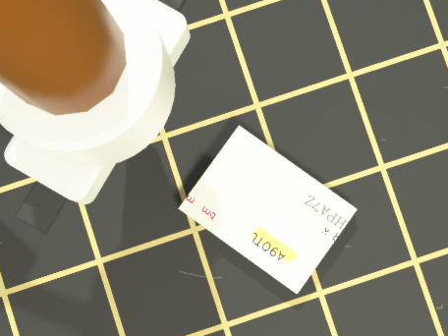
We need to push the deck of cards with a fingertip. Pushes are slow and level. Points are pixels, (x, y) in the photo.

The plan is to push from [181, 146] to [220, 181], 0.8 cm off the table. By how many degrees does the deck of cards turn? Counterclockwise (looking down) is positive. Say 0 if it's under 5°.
0
